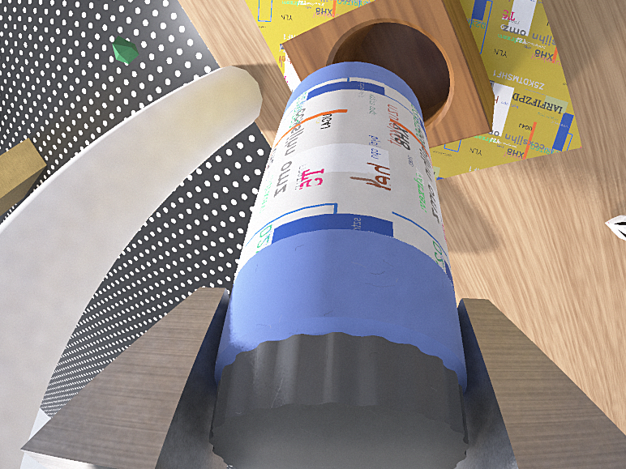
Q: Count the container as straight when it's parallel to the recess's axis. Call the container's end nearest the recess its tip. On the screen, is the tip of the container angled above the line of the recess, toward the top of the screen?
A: Yes
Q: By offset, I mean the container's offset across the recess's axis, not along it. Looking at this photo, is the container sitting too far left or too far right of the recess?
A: It's sitting too far left.
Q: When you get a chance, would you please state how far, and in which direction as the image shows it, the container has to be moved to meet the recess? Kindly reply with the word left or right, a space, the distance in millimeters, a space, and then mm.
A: right 4.9 mm
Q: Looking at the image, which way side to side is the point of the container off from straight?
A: Left
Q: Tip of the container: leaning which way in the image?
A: Left
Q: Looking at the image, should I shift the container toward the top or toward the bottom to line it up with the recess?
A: Shift it toward the top of the image.
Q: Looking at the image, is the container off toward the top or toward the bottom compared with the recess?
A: It's off toward the bottom of the image.
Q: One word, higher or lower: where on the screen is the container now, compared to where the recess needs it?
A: lower
